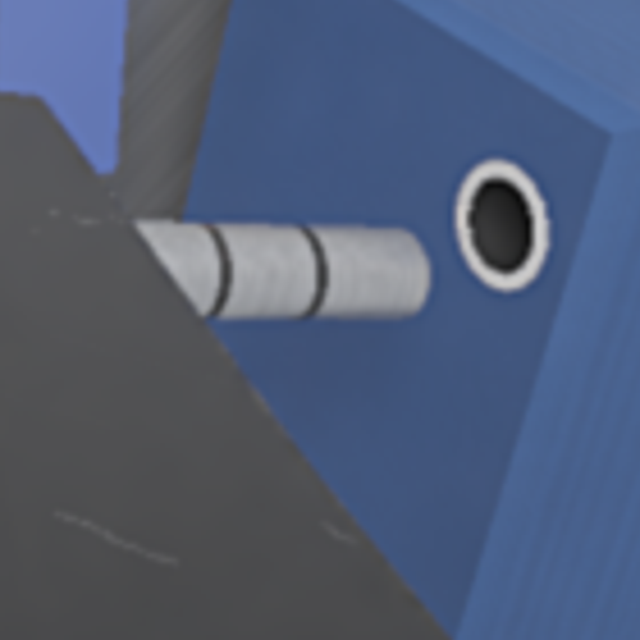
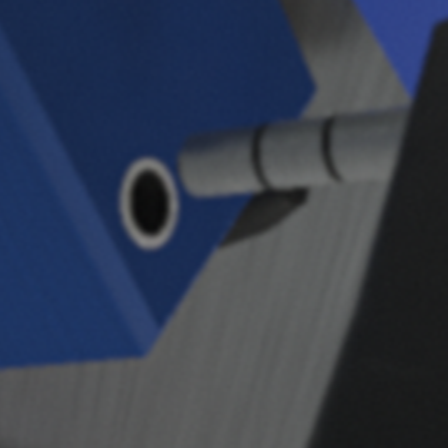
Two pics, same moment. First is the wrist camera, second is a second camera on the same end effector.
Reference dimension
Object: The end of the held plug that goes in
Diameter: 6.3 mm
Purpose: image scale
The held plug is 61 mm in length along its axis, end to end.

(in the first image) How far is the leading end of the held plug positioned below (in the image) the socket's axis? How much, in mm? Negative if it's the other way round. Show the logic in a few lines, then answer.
Tip at [409, 273], socket at [500, 225]
Gap along the axis ≈ 6.7 mm
Pushed straight in, it lands at [487, 270]
Its miss has a component of 44.5 px toward the bottom of the picture
Scale that way ≈ 14.16 px/mm
Offset = 44.5 / 14.16 = 3.1 mm
Answer: 3.1

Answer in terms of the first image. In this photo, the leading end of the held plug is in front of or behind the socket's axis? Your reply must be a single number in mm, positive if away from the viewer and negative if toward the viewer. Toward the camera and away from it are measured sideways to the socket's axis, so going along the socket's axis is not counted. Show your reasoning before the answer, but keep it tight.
The first image: tip at [409, 273], socket at [500, 225]
The second image: tip at [189, 165], socket at [149, 202]
Let g be the gap along the axis, d the offset away from the first image's camera, and s the offset downward in the first image
s ≈ 3.1 mm
In the first image it looks 6.4 mm out along the axis: 0.76 g + 0.64 d - 0.01 s = 6.4
In the second image it looks -3.1 mm across the axis (down is positive): -0.9 d - 0.44 s = -3.1
Solving: g = 6.8 mm, d = 1.9 mm
Answer: 1.9
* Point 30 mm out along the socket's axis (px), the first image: [128, 237]
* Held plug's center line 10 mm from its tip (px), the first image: [288, 271]
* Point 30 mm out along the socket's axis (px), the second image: [409, 165]
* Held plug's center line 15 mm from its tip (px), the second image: [322, 149]
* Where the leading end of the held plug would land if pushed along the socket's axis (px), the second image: [135, 173]
